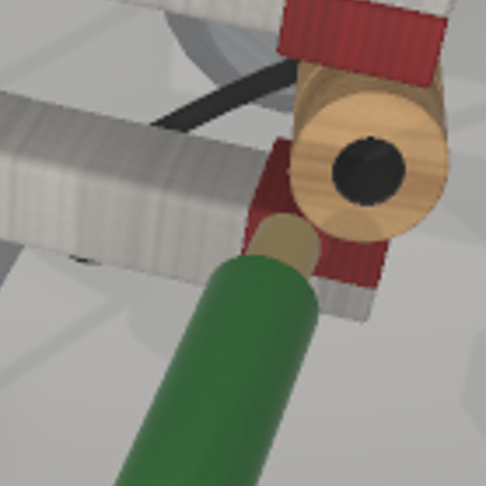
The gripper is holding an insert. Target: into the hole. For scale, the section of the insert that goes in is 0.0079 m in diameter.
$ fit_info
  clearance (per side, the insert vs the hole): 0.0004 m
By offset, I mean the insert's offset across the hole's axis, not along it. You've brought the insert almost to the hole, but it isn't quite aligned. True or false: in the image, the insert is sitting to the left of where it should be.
True

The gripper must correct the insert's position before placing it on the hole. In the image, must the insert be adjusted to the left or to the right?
To the right

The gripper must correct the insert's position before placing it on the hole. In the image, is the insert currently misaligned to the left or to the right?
To the left

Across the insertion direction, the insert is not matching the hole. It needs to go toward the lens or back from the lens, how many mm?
Back from the lens, 3.8 mm.

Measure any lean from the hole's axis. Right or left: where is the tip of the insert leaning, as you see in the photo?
right

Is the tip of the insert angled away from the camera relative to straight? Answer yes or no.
no

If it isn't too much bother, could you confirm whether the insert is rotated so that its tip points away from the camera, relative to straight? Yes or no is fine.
No

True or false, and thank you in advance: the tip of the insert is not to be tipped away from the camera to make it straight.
False
